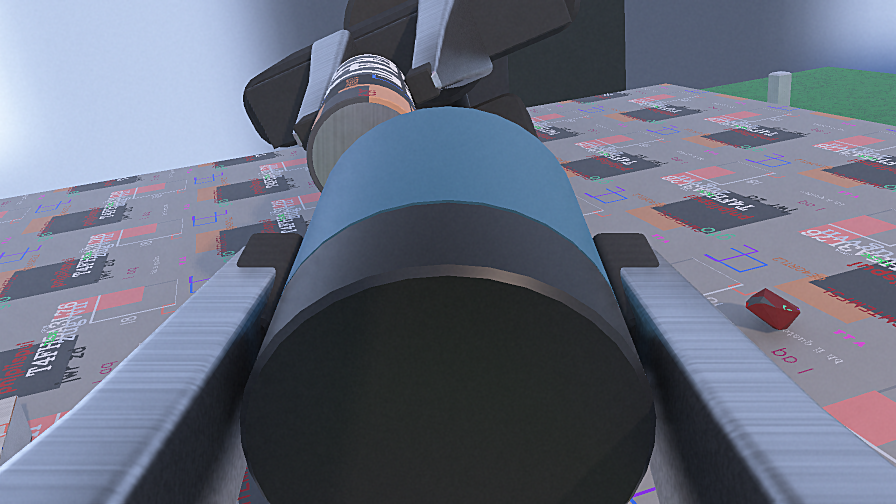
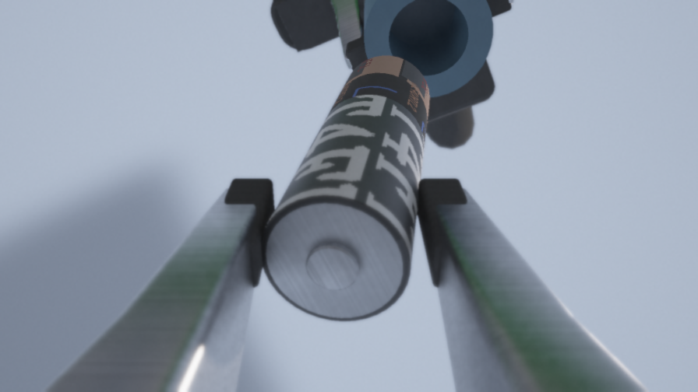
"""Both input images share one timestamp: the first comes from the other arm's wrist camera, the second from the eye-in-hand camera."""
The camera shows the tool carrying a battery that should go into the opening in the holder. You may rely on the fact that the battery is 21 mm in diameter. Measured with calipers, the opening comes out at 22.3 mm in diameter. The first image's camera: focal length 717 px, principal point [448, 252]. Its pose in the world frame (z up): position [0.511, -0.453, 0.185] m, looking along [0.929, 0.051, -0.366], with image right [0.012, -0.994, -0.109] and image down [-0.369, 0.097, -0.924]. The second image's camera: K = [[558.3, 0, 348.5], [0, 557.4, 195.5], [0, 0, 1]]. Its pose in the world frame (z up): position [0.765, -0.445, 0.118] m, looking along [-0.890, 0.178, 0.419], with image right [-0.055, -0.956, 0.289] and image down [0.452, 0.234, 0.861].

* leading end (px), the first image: [367, 157]
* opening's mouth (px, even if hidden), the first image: [448, 234]
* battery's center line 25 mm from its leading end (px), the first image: [368, 128]
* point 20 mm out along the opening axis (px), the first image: [448, 179]
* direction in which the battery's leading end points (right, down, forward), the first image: [0.10, 0.36, -0.93]
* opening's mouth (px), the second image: [428, 37]
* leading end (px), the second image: [386, 97]
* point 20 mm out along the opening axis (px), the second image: [436, 62]
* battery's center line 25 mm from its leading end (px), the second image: [373, 137]
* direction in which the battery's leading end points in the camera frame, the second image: [0.16, -0.48, 0.86]
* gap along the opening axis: 28.6 mm
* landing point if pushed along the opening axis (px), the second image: [383, 58]
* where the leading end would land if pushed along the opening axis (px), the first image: [347, 230]

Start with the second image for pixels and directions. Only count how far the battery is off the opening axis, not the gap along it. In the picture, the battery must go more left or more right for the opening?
More right

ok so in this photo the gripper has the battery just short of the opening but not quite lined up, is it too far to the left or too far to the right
too far to the left

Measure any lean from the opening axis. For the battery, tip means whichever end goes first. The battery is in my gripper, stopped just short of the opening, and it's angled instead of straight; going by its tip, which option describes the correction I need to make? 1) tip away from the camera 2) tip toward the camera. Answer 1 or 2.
2

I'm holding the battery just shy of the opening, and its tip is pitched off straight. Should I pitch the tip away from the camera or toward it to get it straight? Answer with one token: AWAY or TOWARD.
TOWARD

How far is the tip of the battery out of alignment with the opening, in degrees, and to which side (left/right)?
7 degrees, right

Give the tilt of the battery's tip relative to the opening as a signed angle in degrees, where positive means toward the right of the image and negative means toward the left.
+7°

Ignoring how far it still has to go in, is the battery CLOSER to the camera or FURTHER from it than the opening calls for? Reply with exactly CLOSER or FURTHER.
FURTHER

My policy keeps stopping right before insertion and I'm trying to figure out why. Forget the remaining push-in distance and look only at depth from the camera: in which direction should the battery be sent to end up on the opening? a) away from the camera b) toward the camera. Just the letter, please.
b

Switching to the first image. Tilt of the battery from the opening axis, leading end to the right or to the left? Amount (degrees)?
4° right

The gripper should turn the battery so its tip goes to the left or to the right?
So the tip goes to the left.

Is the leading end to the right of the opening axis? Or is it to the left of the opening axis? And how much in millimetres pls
13.8 mm left
